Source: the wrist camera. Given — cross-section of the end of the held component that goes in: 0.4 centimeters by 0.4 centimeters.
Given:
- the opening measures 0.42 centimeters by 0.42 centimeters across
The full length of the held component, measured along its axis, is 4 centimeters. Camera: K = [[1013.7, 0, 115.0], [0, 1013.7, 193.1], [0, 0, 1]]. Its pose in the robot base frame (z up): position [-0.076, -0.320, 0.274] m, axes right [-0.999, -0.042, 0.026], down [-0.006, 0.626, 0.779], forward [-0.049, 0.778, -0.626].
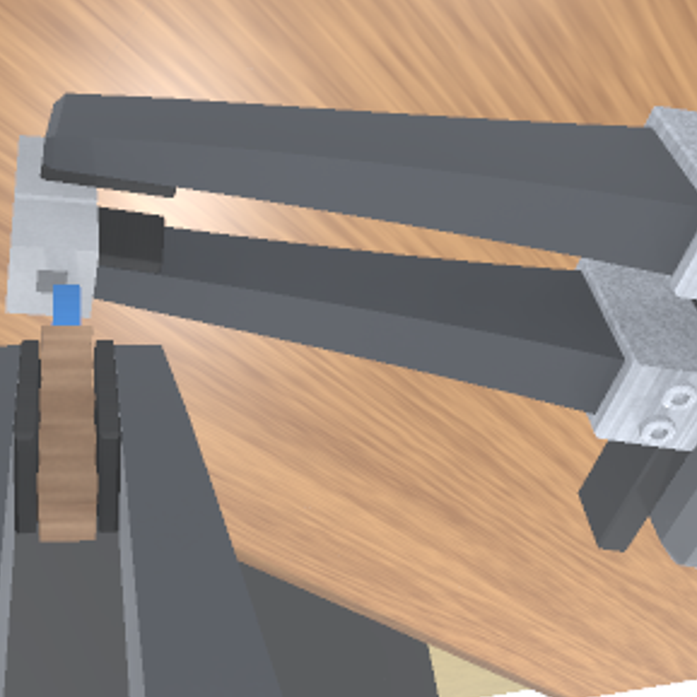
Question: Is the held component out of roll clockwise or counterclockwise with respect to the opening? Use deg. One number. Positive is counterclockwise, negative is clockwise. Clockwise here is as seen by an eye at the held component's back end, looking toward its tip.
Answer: 5
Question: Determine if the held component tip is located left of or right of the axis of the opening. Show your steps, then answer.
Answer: Tip at (66, 294), opening at (51, 282)
Gap along the axis ≈ 0.2 mm
Pushed straight in, it lands at (66, 294)
Its miss has a component of 15.3 px right
Scale that way ≈ 6.82 px/mm
Offset = 15.3 / 6.82 = 2.2 mm
Final answer: Right
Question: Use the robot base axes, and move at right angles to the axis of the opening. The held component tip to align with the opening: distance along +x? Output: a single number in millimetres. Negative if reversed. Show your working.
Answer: Move right ≈ -2.2 mm, along [-1.00, 0.01, 0.00]
Move farther from the camera ≈ -2.1 mm, along [0.01, 0.96, 0.28]
x: -2.2 × -1.0 + -2.1 × 0.01 = 2.2 mm
Final answer: 2.2
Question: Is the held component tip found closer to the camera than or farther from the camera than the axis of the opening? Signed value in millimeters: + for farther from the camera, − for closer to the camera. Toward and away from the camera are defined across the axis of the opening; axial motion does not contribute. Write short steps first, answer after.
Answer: Tip at (66, 294), opening at (51, 282)
Gap along the axis ≈ 0.2 mm
Pushed straight in, it lands at (66, 294)
Its miss has a component of 11.0 px farther from the camera
Scale that way ≈ 5.23 px/mm
Offset = 11.0 / 5.23 = 2.1 mm
Final answer: 2.1
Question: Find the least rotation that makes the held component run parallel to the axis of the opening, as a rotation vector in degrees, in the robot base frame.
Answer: [0, 0, 0]
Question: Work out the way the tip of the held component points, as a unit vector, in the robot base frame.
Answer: [0.01, 0.29, -0.96]
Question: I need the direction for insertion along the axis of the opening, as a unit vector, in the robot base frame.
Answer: [0.00, 0.28, -0.96]
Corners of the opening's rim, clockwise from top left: (38, 270), (67, 272), (64, 294), (35, 292)
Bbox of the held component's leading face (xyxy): [52, 284, 80, 305]
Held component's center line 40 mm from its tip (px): (67, 519)
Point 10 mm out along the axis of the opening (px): (50, 329)
